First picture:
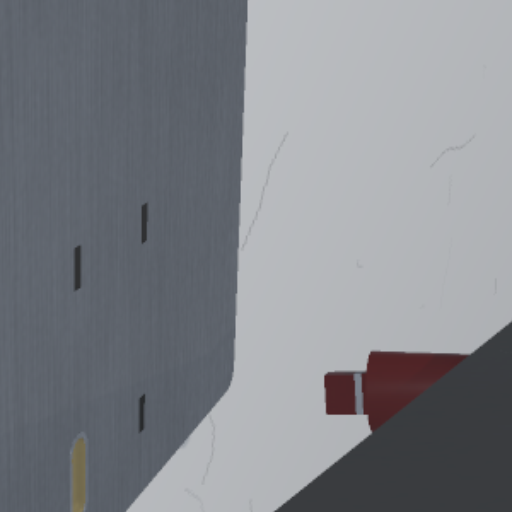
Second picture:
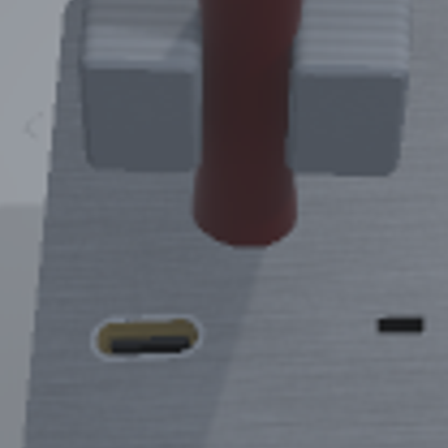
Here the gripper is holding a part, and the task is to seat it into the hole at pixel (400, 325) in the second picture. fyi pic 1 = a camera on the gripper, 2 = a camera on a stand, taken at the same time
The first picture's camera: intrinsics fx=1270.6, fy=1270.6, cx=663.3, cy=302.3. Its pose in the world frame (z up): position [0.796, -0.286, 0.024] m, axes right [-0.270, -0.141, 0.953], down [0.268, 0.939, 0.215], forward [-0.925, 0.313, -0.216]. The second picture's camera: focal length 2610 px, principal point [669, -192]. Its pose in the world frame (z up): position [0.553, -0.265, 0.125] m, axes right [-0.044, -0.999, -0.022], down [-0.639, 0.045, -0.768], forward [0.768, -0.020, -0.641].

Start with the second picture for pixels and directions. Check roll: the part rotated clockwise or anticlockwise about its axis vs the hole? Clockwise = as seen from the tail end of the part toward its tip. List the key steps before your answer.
Across its tip, its midline runs from [218, 231] to [268, 240]
Matched to the hole, that would run from [217, 235] to [269, 236]
So it's rolled about 9° clockwise
Answer: clockwise

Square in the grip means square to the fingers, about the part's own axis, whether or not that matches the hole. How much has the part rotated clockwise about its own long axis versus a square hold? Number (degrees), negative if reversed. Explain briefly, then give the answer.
Across its tip, its midline runs from [218, 231] to [268, 240]
Square in the fingers, that would run from [217, 235] to [269, 236]
So it's rolled about 9° clockwise
Answer: 9
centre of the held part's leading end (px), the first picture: [326, 393]
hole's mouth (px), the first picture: [77, 268]
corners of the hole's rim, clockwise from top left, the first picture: [73, 248], [81, 244], [81, 286], [74, 292]
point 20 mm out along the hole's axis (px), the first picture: [292, 296]
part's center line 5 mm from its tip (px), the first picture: [377, 392]
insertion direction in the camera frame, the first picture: [-0.99, -0.13, -0.05]
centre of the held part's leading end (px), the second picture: [243, 235]
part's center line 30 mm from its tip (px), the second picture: [249, 53]
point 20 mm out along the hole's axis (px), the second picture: [377, 227]
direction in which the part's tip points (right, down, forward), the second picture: [-0.15, 0.56, 0.82]
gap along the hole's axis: 23.3 mm
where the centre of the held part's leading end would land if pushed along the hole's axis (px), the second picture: [282, 350]
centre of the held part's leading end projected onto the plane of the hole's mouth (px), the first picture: [85, 362]
